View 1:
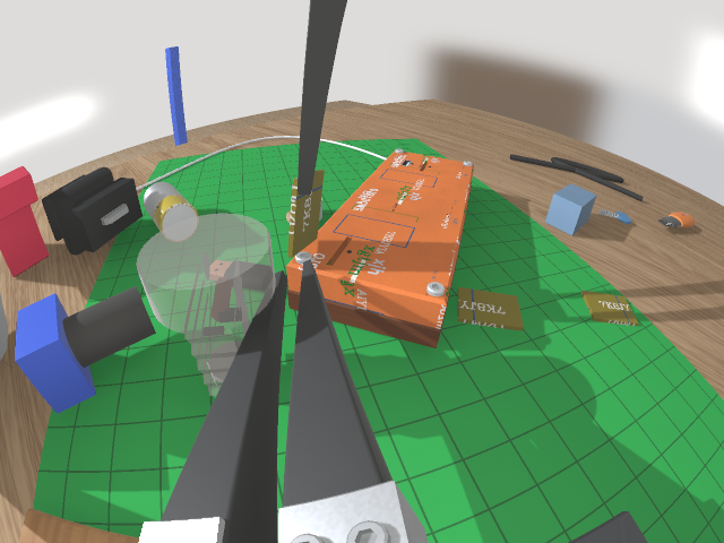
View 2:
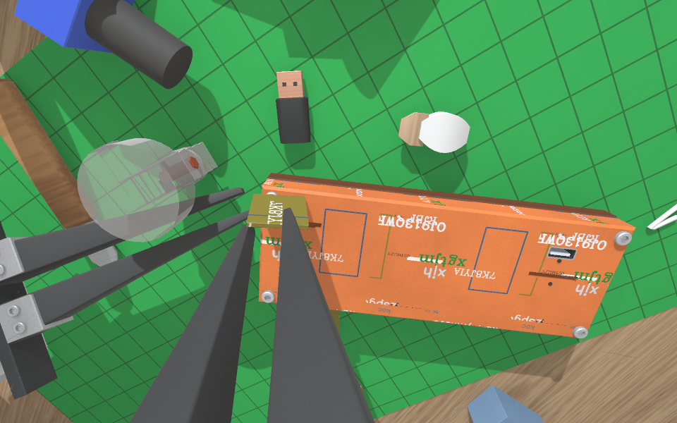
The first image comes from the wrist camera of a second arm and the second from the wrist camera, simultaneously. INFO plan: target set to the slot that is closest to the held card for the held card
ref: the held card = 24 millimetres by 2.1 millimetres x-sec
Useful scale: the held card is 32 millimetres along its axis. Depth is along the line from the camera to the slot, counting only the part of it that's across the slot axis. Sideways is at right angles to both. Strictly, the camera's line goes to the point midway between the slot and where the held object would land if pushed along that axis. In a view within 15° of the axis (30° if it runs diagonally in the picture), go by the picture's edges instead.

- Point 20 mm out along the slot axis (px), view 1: x=341, y=209

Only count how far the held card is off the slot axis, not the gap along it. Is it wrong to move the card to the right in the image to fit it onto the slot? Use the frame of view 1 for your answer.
No

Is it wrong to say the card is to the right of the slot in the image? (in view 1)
Yes

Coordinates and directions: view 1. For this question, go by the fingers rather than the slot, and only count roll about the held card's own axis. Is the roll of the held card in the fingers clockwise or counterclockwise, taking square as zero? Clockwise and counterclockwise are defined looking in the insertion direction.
Clockwise
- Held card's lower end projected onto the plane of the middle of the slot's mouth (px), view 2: x=280, y=195
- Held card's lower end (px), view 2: x=279, y=197

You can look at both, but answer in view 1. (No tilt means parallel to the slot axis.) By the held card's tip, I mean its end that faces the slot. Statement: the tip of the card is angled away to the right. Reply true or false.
false

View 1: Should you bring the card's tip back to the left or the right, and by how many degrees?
The right, 6°
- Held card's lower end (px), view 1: x=303, y=247

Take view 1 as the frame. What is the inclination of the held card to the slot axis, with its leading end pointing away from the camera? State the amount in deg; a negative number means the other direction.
-8
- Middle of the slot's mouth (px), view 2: x=296, y=223
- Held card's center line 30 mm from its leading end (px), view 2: x=278, y=224
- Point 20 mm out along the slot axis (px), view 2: x=290, y=240
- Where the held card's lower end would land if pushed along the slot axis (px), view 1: x=303, y=253
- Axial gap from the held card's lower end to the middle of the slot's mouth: 3.2 mm
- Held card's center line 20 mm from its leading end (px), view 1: x=307, y=202
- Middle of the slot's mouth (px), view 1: x=340, y=250
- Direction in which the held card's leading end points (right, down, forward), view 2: [-0.12, -0.42, 0.90]
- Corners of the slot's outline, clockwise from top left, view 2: x=272, y=217, x=321, y=223, x=321, y=228, x=271, y=223

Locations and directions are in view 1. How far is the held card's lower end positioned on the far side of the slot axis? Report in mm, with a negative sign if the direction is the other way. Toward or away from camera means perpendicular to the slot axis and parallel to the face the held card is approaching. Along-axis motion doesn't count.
-2.0

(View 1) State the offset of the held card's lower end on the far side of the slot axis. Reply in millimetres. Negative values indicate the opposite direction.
-2.0
